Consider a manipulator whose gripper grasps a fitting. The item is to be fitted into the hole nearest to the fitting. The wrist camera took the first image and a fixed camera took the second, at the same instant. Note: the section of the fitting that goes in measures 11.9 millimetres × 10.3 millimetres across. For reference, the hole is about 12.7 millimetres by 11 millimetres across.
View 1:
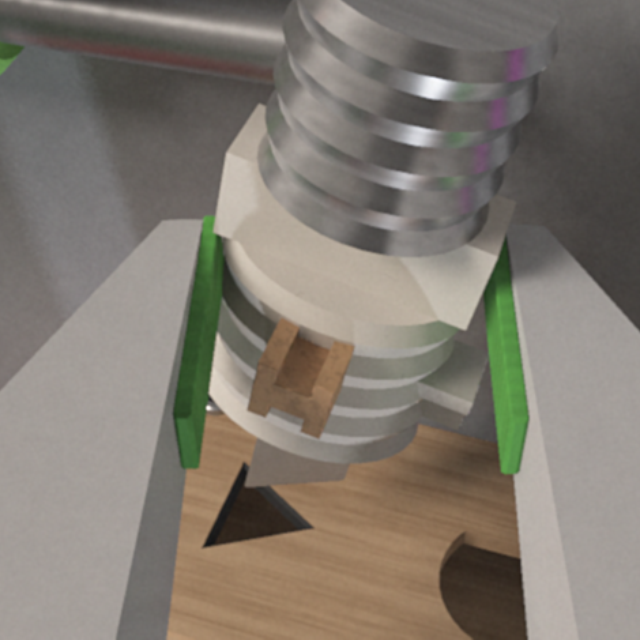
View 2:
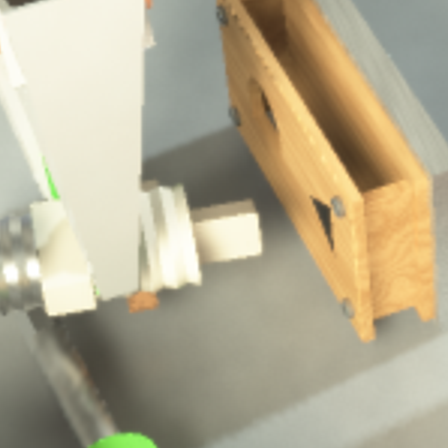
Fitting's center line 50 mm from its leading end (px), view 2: (16, 263)
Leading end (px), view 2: (257, 221)
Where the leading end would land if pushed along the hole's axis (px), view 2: (315, 202)
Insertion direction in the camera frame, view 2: [0.92, -0.32, 0.23]
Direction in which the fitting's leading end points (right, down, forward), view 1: [-0.21, 0.65, 0.73]
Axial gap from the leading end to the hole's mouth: 13 mm
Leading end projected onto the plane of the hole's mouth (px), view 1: (292, 524)
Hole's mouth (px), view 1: (253, 511)
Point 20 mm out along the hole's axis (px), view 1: (245, 408)
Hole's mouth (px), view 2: (324, 219)
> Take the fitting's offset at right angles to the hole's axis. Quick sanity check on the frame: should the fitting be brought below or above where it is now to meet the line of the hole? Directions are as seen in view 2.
Below
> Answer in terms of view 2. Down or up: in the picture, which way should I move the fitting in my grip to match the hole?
down
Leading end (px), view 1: (289, 460)
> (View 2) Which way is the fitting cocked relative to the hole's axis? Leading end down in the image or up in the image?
Down
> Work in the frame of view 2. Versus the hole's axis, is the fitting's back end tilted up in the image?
Yes
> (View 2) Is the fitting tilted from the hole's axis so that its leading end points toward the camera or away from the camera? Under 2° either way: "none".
Toward
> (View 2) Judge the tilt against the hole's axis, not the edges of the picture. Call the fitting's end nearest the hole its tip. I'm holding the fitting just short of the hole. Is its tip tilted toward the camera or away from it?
Toward the camera.
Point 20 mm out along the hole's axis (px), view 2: (234, 249)
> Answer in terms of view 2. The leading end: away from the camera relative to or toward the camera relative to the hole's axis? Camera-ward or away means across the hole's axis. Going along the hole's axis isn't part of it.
Away
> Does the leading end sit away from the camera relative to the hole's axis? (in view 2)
Yes
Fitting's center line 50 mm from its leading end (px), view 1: (386, 136)
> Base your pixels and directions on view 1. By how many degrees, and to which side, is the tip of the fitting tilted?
11° to the left
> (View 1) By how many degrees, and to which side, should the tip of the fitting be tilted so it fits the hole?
11° to the right
